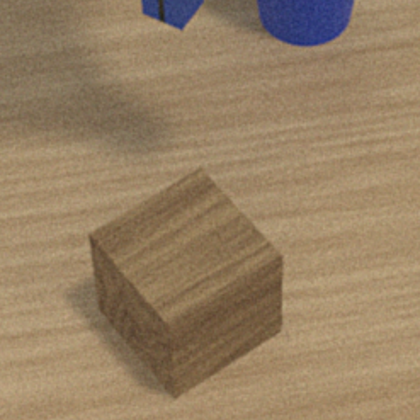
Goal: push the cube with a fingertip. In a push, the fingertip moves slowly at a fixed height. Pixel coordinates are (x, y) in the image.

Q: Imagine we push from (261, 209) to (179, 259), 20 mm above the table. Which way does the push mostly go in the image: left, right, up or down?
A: left

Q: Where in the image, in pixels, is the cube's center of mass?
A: (187, 283)

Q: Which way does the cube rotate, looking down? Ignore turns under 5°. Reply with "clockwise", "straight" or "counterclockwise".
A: counterclockwise
